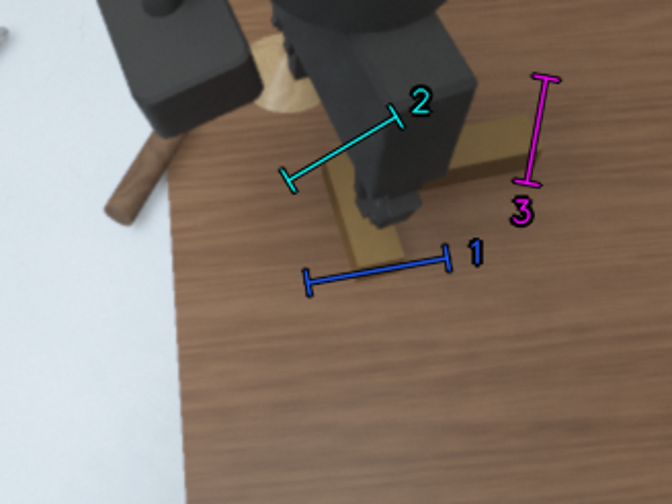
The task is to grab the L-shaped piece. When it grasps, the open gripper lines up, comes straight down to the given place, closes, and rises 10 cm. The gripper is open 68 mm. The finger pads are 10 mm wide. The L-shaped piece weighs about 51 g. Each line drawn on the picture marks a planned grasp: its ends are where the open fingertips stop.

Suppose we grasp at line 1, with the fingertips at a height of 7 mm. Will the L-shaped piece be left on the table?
No.
